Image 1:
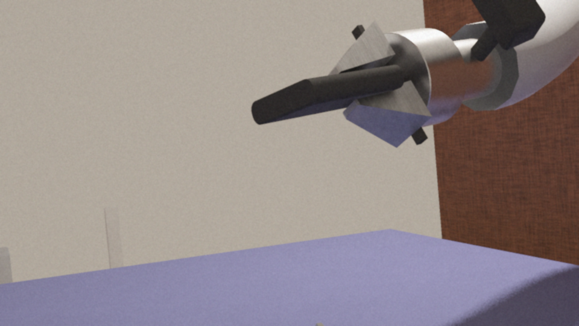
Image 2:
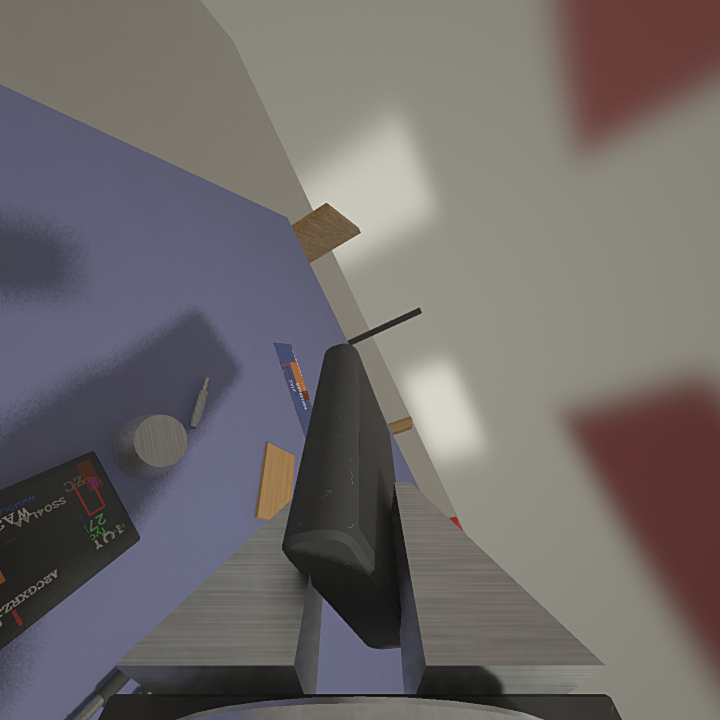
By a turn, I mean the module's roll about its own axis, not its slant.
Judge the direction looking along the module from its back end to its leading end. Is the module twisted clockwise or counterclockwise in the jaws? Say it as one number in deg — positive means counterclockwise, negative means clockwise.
19

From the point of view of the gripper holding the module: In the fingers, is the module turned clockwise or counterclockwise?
counterclockwise

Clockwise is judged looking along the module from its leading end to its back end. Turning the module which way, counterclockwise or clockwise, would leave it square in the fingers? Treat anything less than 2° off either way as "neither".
counterclockwise
